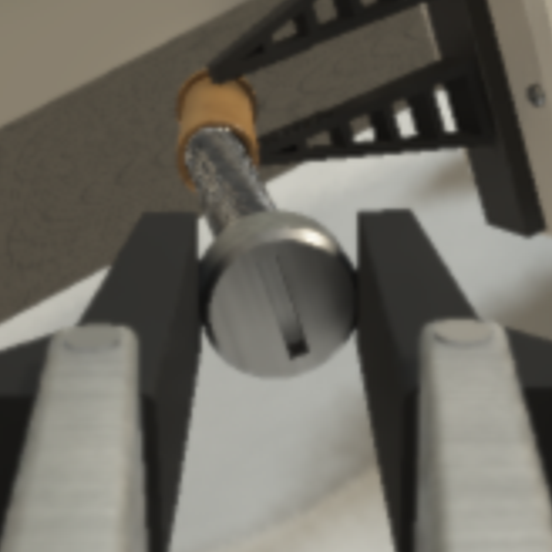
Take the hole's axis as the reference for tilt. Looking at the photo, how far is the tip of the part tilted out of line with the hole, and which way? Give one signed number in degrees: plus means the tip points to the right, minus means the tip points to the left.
-7°
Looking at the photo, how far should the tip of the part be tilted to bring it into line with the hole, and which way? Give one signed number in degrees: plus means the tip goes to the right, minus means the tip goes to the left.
7°
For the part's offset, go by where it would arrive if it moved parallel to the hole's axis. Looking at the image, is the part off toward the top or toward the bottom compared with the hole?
It's off toward the top of the image.
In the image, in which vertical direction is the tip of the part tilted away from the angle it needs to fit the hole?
Up
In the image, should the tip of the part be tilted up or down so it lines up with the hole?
down
